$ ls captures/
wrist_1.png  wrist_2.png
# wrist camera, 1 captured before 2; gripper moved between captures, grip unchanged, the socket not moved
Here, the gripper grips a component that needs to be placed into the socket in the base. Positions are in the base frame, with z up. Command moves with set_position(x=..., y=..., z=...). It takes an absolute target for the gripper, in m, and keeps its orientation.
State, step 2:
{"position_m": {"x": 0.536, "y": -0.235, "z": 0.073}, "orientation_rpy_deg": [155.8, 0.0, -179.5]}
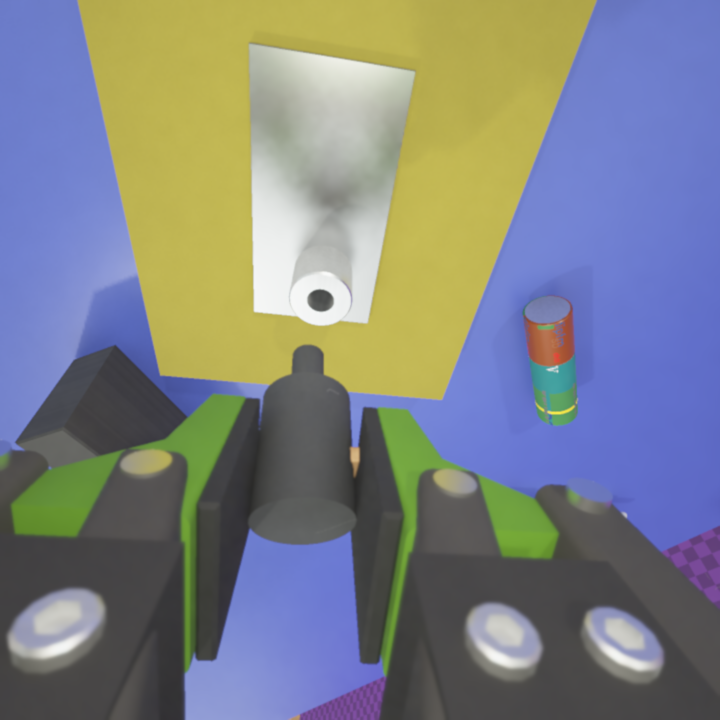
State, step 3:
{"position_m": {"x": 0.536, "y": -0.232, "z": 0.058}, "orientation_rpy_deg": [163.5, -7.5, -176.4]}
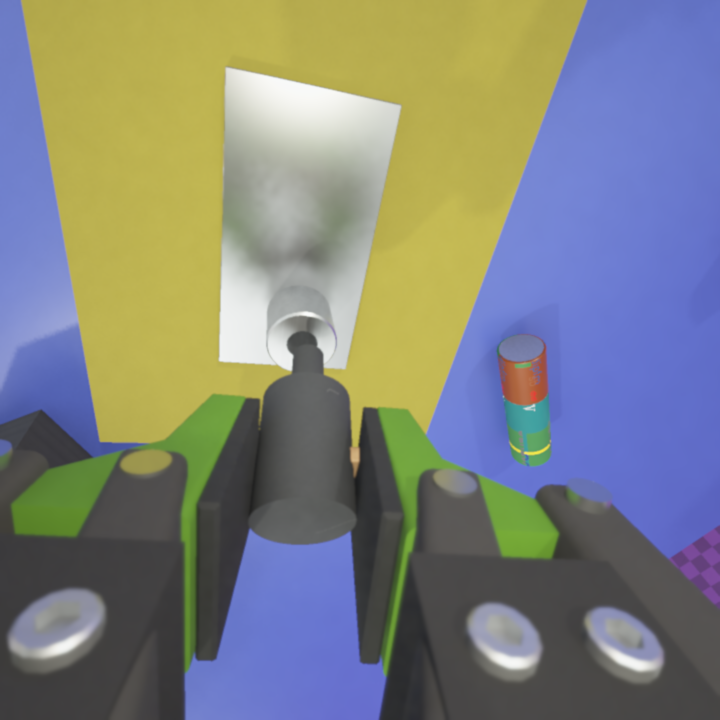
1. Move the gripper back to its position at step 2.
set_position(x=0.536, y=-0.235, z=0.073)
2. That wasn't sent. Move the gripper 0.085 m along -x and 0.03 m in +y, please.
set_position(x=0.451, y=-0.202, z=0.058)
